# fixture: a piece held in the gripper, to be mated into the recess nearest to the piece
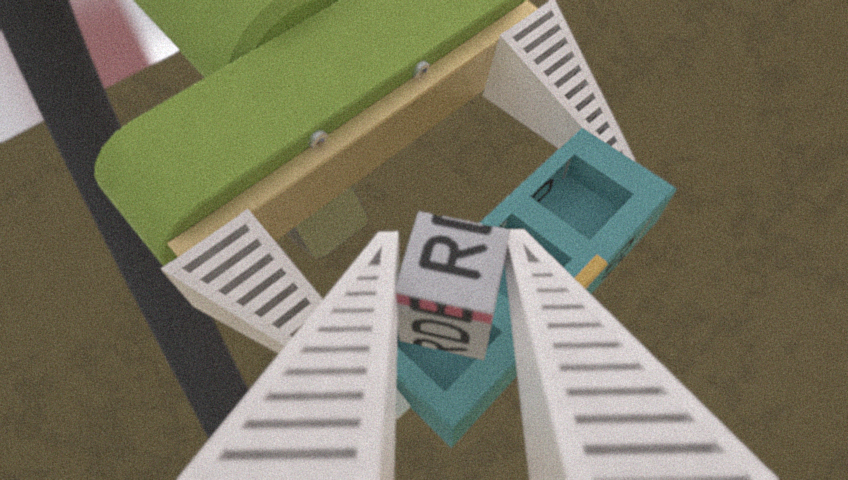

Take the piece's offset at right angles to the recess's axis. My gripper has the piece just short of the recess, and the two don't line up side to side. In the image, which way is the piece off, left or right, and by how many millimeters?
Right, 1.4 mm
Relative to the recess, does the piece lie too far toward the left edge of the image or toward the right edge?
It lies too far toward the right edge.
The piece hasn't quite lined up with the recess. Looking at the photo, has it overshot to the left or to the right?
It has overshot to the right.
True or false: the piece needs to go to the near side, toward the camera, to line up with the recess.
False
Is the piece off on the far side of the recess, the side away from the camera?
No
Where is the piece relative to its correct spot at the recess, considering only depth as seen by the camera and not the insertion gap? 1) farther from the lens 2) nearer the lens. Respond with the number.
2
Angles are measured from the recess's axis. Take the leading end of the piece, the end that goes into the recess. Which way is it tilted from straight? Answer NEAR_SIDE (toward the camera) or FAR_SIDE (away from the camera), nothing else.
NEAR_SIDE
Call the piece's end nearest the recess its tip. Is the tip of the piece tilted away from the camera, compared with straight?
No
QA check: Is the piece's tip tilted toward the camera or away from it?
The tip is tilted 2° toward the camera.
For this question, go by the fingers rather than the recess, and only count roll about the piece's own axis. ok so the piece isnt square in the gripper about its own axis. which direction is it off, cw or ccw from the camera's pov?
cw
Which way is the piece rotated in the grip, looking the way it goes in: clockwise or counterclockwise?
clockwise
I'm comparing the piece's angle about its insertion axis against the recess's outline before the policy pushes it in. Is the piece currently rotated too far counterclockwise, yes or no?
Yes.
